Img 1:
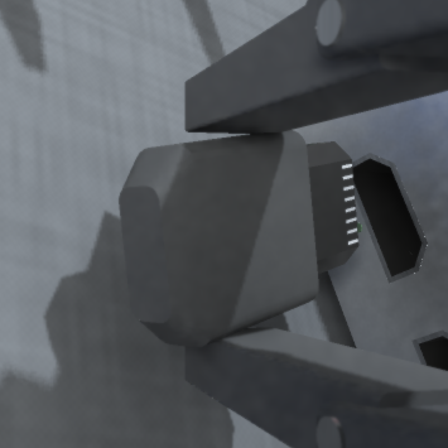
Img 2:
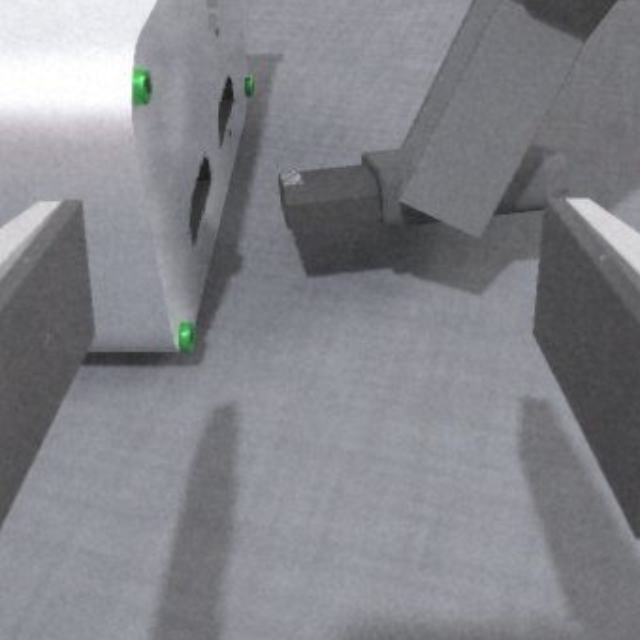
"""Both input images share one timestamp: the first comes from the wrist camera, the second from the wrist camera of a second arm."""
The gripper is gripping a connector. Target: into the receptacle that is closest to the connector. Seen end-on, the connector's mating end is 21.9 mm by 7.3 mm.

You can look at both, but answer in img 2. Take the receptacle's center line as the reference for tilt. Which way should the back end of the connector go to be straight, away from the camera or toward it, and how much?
Toward the camera, 8 degrees.
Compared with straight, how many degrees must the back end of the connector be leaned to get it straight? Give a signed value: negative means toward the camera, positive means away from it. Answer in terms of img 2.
-8°
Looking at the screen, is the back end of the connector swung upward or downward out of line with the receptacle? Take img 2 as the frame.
upward
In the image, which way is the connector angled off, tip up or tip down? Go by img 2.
Tip down
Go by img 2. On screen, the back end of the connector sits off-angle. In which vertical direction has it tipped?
Up
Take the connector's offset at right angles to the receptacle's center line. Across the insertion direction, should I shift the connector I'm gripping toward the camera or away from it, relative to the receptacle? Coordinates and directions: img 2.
I should shift it away from the camera.
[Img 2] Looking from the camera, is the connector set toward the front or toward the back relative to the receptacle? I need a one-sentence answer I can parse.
It is set toward the front.
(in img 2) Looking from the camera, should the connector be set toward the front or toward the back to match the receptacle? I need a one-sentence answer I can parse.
It should be set toward the back.
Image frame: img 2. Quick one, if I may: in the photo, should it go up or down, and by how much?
Up, 0.9 mm
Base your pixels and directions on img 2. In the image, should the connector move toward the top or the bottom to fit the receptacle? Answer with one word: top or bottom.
top
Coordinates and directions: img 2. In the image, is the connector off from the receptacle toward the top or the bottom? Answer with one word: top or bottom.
bottom
